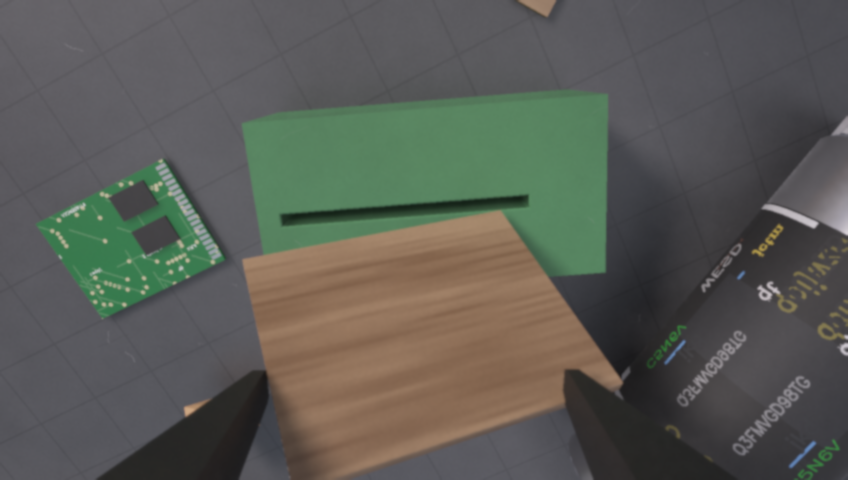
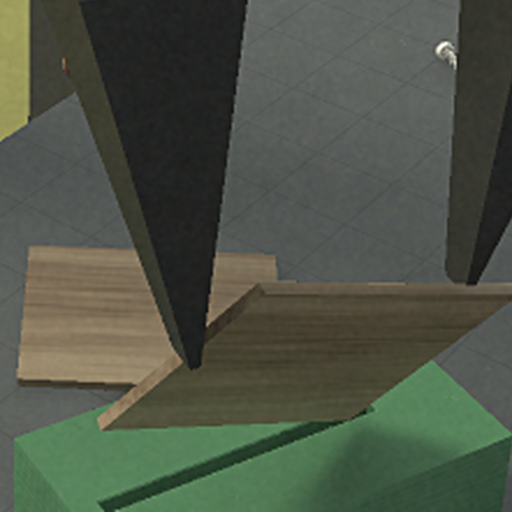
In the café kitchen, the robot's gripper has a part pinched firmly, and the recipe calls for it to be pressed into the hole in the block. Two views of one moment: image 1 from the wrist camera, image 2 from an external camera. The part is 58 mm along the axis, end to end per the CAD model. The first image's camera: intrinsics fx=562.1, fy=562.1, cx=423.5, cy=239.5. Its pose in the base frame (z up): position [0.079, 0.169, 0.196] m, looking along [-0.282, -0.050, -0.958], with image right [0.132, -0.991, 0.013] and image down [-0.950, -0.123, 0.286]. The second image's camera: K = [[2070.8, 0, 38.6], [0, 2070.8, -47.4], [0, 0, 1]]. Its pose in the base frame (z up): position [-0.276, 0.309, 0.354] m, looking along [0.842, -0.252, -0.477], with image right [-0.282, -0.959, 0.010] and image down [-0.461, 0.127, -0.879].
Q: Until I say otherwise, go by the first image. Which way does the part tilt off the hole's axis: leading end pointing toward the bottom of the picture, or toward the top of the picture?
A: up

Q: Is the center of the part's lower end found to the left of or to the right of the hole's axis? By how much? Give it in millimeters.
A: left, 6.0 mm

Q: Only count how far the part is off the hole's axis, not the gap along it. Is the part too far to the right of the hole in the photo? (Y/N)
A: N

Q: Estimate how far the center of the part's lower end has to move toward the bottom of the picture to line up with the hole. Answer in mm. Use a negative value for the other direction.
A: -3.1

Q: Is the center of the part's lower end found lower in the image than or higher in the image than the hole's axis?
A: lower

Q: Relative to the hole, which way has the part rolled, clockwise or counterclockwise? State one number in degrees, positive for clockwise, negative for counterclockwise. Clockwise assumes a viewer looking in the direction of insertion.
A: 5

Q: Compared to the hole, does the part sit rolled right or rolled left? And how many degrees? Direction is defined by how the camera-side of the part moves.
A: right, 5 degrees

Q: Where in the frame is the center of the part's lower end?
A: [380, 236]

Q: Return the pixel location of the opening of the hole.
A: [405, 211]

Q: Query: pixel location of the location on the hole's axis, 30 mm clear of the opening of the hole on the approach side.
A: [402, 242]

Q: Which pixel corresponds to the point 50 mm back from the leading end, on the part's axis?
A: [458, 401]

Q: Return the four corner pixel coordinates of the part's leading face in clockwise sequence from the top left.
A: [243, 258], [499, 210], [497, 217], [244, 266]

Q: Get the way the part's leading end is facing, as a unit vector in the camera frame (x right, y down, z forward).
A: [-0.36, -0.67, 0.65]

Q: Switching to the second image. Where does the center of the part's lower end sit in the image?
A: [227, 419]

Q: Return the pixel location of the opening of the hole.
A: [241, 454]

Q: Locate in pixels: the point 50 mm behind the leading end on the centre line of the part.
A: [372, 307]

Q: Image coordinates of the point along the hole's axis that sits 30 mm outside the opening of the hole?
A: [249, 345]

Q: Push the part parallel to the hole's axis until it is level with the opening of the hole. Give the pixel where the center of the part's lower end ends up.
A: [224, 471]

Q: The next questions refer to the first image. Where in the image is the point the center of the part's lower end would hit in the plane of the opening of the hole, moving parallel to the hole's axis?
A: [384, 222]

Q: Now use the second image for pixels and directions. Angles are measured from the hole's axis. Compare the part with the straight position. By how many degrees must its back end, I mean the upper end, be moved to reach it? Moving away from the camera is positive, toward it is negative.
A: +14°

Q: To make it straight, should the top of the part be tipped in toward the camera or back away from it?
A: It should be tipped 14 degrees back away from the camera.

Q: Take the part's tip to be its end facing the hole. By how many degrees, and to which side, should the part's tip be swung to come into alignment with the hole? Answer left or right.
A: 32 degrees, right
